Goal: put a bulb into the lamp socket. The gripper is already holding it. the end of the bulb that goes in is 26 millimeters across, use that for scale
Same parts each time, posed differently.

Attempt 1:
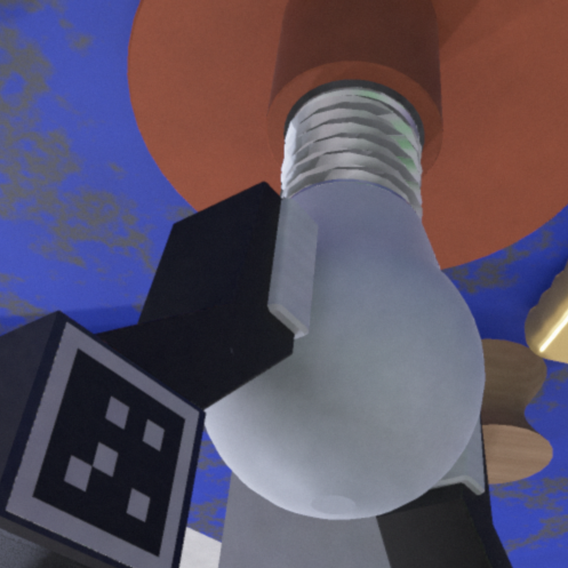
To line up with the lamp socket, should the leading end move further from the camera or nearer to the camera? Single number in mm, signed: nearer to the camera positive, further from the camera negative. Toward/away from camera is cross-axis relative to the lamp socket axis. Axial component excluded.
0.0
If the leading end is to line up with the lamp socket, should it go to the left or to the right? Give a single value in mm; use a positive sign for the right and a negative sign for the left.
0.0
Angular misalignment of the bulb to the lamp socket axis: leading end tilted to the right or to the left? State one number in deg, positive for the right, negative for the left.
0
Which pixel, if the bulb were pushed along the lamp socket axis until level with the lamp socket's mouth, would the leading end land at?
[354, 138]
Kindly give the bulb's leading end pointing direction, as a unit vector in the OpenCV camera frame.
[0.04, -0.79, 0.62]

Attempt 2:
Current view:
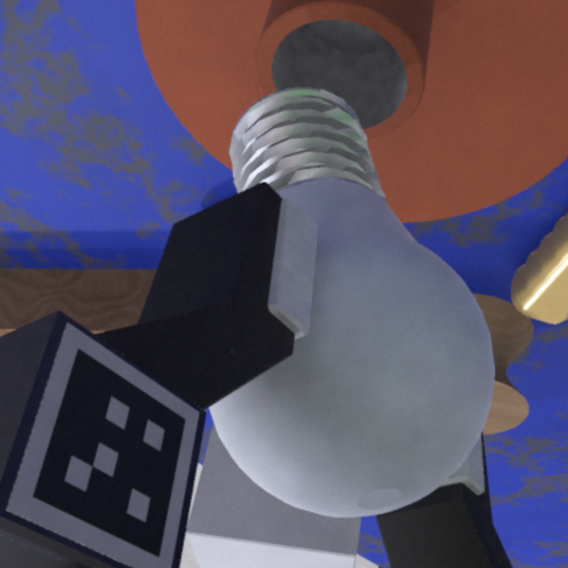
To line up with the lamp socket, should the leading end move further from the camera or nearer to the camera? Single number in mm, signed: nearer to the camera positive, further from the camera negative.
4.0
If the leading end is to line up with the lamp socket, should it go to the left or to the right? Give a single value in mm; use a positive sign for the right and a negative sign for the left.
5.3
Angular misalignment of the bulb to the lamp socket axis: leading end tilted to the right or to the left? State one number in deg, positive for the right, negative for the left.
-17
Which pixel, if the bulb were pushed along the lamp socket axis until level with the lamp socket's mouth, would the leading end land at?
[309, 87]
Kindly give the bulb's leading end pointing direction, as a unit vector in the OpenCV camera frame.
[-0.19, -0.77, 0.61]

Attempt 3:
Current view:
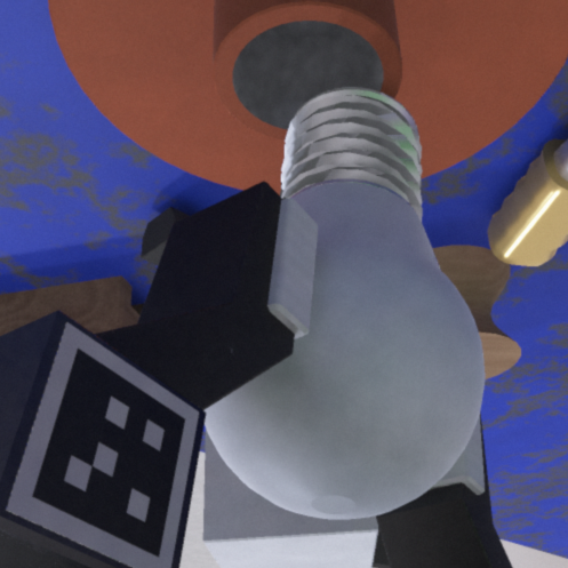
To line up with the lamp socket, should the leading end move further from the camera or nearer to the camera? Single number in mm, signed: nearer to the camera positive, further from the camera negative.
12.7
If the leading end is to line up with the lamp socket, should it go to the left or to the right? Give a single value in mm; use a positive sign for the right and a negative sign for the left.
-7.6
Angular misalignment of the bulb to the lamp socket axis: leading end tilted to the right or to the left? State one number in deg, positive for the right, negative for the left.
6
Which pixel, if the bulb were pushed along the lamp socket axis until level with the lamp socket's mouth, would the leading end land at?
[352, 126]
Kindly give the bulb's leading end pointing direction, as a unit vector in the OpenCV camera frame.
[0.04, -0.79, 0.62]

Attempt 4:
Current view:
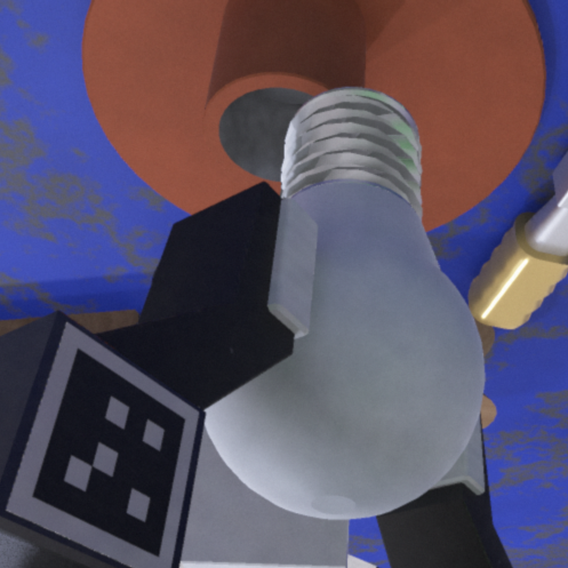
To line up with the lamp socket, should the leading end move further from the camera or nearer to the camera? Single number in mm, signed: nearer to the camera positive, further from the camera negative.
-12.6
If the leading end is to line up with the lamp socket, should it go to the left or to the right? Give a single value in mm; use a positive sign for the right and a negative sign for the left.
-14.3
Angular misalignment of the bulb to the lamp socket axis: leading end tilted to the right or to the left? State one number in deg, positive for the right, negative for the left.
1
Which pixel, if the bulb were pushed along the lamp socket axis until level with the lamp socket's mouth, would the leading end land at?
[355, 98]
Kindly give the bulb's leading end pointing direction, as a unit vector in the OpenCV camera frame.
[0.04, -0.79, 0.62]

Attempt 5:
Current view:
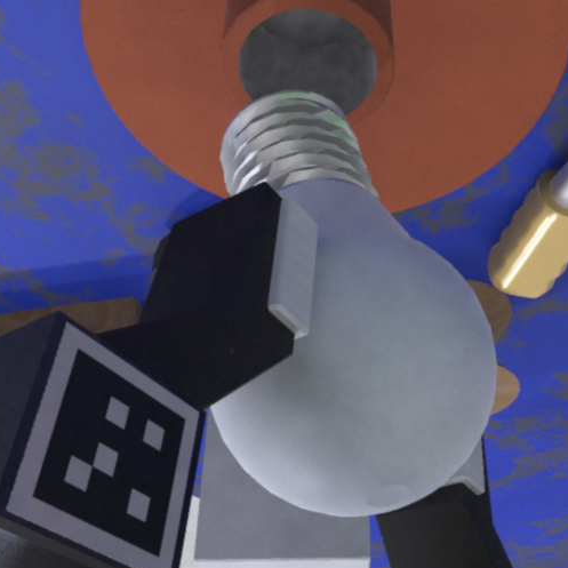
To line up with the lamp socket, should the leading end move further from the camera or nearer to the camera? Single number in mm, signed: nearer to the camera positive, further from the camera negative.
6.3
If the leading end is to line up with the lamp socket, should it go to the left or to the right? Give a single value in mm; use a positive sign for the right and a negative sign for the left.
3.5
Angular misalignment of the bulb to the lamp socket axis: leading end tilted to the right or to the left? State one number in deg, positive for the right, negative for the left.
-12
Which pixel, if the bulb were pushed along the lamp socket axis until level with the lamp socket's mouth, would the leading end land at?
[288, 95]
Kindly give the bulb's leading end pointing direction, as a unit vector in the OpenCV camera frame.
[-0.23, -0.75, 0.62]

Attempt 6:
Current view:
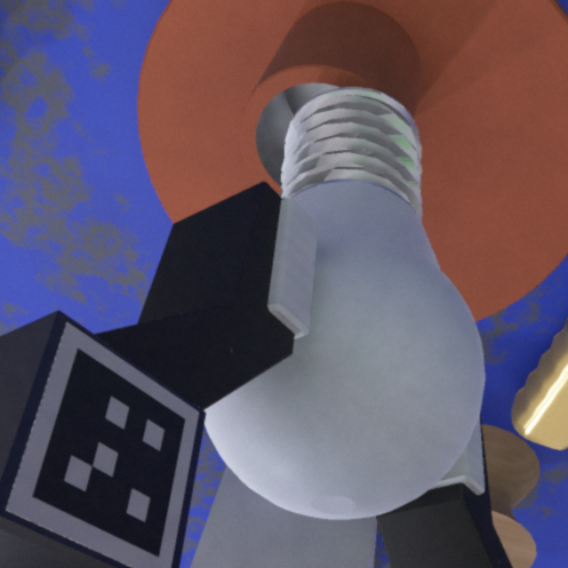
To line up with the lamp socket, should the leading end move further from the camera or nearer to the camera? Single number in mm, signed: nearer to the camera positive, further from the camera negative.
-6.8
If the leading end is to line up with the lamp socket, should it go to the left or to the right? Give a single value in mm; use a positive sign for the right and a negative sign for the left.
-5.5
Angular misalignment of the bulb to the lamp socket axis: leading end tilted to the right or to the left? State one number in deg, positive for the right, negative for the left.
-10
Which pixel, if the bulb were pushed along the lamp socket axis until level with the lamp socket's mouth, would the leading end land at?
[357, 128]
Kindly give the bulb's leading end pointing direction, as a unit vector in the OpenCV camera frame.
[0.04, -0.79, 0.62]

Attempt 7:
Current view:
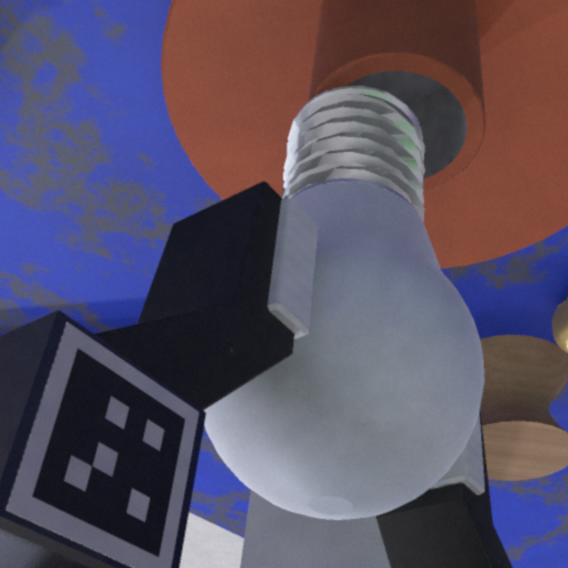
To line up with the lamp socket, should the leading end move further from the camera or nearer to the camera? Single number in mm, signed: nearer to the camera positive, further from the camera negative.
1.8
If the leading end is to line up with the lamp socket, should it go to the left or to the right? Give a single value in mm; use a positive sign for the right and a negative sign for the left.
7.1
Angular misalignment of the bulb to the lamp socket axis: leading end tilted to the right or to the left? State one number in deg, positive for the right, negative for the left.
0
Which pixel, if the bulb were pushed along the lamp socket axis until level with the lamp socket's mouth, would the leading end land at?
[357, 137]
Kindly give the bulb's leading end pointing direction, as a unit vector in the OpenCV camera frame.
[0.05, -0.79, 0.61]

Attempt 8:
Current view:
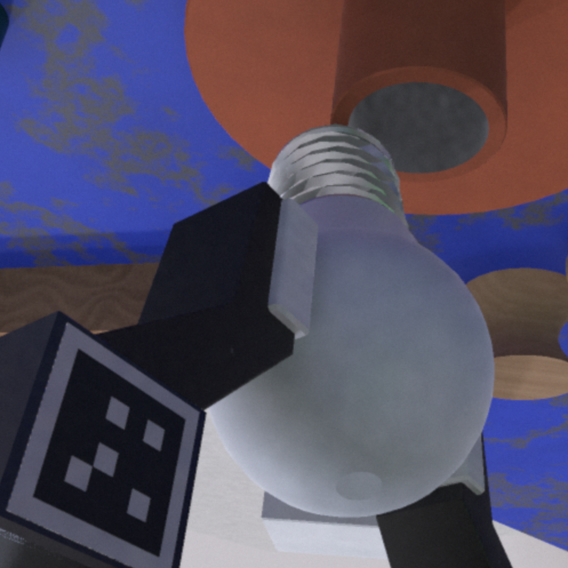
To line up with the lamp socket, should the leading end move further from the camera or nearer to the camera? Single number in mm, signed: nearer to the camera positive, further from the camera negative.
9.1
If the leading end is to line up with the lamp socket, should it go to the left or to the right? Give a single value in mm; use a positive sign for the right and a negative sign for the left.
15.9
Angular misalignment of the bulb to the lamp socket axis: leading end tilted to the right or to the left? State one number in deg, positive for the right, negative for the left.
-7
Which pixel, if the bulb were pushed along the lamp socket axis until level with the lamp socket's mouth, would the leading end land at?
[335, 154]
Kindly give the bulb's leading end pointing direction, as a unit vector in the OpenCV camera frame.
[-0.06, -0.65, 0.76]
